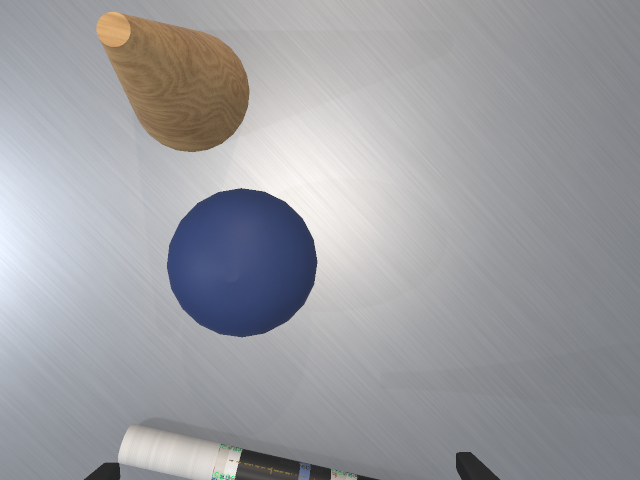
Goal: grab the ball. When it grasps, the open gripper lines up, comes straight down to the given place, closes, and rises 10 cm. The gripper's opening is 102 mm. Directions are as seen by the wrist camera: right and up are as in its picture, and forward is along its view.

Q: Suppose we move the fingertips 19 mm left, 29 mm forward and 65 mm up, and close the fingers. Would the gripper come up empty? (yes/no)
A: no

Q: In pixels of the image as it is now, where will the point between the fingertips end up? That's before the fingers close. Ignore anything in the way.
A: [241, 250]

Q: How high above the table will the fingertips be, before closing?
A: 35 mm
